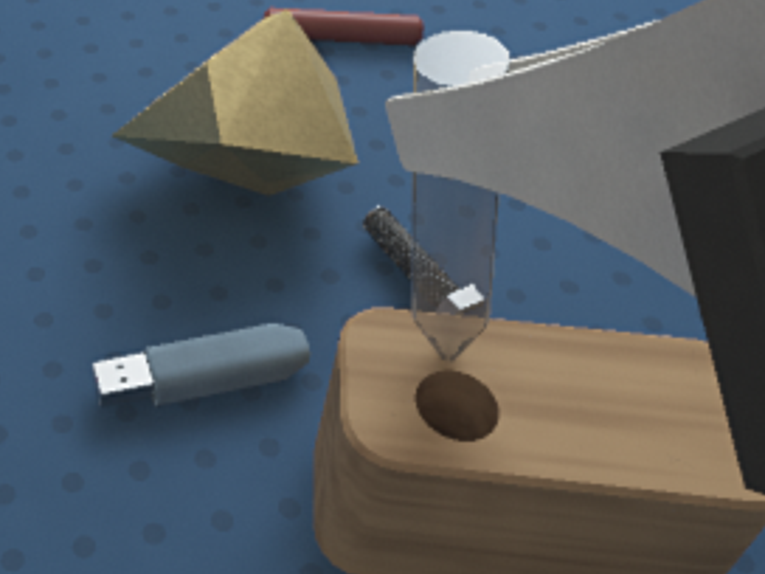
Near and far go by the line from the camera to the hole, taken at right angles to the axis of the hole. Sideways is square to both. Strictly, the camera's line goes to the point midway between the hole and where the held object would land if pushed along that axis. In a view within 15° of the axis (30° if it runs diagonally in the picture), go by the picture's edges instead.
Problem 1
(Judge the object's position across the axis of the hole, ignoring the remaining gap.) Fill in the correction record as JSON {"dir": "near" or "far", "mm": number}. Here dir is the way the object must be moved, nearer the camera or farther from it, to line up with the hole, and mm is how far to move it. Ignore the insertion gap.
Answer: {"dir": "near", "mm": 10}
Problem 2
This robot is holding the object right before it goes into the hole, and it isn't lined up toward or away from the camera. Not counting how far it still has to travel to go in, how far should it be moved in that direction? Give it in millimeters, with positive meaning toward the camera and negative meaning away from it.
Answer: +10 mm
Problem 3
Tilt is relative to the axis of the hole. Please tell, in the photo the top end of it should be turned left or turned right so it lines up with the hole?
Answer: right
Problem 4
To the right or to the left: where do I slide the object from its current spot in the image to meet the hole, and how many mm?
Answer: To the right, 4 mm
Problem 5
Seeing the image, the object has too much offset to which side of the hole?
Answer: The left
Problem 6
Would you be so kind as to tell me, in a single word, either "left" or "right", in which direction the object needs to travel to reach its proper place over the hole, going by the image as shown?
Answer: right
